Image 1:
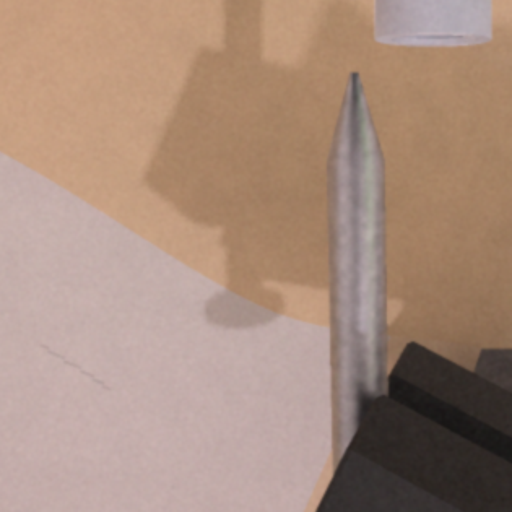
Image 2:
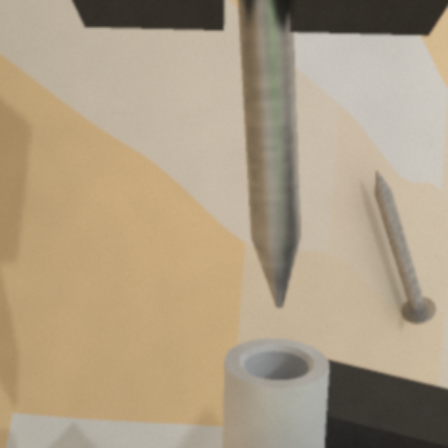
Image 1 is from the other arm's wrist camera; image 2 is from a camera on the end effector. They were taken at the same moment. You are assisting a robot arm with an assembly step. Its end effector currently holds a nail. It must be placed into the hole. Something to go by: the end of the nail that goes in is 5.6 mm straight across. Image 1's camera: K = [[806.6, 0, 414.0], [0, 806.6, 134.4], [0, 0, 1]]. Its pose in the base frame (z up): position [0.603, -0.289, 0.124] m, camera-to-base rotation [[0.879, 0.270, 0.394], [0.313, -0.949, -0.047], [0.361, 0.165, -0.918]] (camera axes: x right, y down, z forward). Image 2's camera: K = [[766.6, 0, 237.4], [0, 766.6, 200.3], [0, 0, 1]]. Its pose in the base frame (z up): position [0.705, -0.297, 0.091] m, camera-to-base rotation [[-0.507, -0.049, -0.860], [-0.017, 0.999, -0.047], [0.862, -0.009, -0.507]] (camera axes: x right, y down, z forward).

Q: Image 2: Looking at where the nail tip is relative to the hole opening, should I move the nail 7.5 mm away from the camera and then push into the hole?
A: Not yet. That move goes the wrong way. Tilt the nail's tail end 5 degrees right, pivoting on its tip. Shift the nail 7.5 mm towards the camera. Then slide it straight in.
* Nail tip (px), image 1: (354, 72)
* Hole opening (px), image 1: (433, 40)
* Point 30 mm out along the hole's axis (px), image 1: (433, 356)
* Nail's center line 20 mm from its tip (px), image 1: (357, 278)
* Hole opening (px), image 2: (276, 361)
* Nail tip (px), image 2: (279, 306)
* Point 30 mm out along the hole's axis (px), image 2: (288, 75)
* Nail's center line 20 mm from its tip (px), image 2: (271, 133)
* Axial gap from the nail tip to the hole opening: 3.0 mm
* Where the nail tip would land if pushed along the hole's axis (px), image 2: (278, 330)
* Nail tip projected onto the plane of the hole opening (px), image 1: (354, 40)
